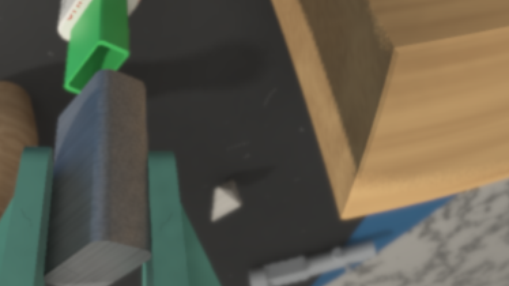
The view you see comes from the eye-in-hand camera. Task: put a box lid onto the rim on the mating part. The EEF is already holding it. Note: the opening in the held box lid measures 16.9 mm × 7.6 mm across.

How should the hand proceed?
Move the box lid 1.2 mm left and 2.3 mm away from the camera. Then push it straight on.
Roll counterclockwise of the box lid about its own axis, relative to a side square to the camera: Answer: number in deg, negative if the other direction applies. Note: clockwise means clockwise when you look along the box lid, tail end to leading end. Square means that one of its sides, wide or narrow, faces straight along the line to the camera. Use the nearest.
-28
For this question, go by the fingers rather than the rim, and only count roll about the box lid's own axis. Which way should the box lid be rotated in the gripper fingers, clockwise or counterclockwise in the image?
Counterclockwise
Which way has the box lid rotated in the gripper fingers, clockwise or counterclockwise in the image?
Clockwise
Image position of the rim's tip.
[95, 70]
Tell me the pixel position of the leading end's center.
[100, 104]
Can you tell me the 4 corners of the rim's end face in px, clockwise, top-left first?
[99, 39], [130, 52], [92, 99], [63, 87]
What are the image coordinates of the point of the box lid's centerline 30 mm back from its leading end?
[95, 244]
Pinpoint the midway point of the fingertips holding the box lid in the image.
[98, 158]
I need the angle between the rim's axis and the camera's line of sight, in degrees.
45°
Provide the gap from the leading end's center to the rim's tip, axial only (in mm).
11.3 mm
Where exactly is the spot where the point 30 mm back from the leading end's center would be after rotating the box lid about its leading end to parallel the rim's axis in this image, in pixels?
[95, 244]
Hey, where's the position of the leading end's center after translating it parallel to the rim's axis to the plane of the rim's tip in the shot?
[101, 63]
